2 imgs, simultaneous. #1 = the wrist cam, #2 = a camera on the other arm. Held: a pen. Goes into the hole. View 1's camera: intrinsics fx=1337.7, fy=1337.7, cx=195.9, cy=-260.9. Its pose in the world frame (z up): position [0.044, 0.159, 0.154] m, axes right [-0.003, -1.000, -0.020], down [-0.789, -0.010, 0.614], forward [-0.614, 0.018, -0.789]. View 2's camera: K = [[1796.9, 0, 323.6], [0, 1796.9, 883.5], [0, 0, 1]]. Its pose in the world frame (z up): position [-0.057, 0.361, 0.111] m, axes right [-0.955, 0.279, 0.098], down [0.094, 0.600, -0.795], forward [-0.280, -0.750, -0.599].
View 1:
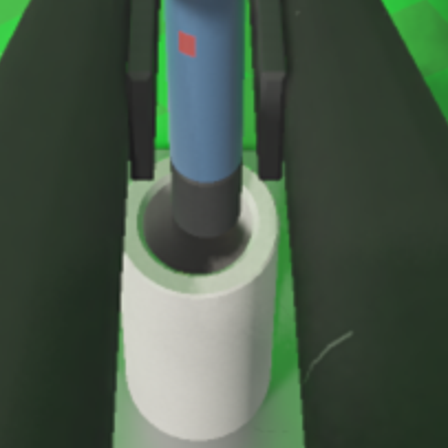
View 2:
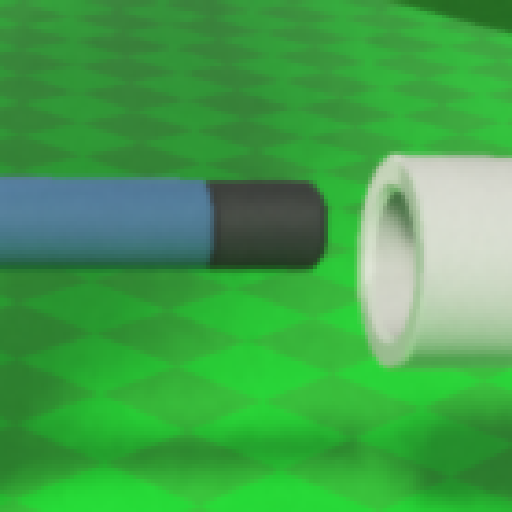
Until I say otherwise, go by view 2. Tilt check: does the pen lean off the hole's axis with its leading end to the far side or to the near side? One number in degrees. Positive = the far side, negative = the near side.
0
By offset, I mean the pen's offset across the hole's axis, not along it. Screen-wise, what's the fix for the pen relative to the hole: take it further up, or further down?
Take it further down on the screen.
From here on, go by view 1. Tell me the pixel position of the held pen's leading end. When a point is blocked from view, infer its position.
(206, 209)
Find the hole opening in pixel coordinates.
(197, 220)
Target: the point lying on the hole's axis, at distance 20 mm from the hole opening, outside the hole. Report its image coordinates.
(197, 136)
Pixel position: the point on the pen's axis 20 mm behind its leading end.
(206, 121)
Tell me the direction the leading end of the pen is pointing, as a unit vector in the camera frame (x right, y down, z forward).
[0.01, 0.79, 0.61]
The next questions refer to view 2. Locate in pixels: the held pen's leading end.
(318, 226)
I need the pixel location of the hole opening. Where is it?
(389, 264)
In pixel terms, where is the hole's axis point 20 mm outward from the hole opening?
(223, 264)
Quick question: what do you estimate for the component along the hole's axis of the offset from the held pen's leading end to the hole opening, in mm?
9
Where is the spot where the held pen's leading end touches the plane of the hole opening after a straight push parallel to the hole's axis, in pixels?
(389, 227)
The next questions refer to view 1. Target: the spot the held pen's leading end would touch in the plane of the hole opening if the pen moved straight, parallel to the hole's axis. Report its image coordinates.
(206, 244)
